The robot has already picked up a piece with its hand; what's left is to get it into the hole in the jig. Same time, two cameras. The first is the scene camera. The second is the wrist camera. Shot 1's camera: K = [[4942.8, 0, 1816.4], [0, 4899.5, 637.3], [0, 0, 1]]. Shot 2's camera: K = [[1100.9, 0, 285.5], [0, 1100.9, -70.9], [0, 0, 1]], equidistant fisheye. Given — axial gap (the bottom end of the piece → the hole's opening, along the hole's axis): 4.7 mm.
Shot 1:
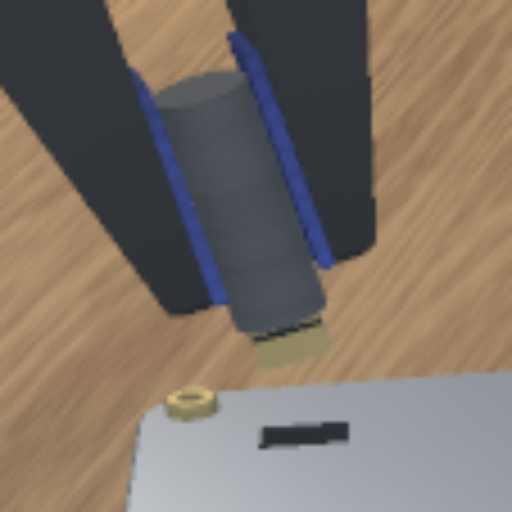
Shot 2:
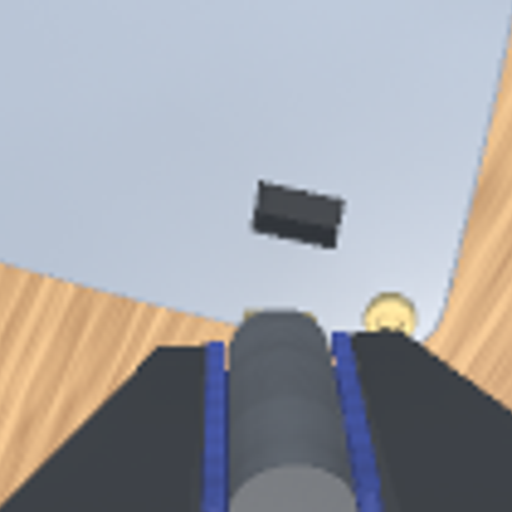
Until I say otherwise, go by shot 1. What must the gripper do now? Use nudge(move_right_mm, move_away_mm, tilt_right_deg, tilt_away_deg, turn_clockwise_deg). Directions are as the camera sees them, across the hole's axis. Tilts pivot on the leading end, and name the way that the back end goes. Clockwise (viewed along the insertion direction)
nudge(-0.2, -10.7, 12, -1, 5)

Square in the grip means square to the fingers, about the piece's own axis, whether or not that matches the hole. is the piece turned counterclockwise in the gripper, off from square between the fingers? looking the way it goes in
no
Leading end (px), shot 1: (296, 355)
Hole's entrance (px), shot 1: (304, 434)
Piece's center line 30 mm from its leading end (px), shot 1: (201, 96)
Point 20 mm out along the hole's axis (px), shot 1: (282, 256)
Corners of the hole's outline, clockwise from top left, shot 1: (264, 428), (346, 422), (345, 441), (262, 447)
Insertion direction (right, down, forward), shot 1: [-0.02, 0.90, 0.43]
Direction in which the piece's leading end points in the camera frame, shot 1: [0.18, 0.87, 0.46]
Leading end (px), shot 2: (277, 327)
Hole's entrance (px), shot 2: (297, 215)
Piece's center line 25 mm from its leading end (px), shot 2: (289, 471)
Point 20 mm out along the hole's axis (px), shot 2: (262, 296)
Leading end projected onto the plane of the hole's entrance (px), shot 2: (284, 308)
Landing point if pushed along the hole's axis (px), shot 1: (301, 396)
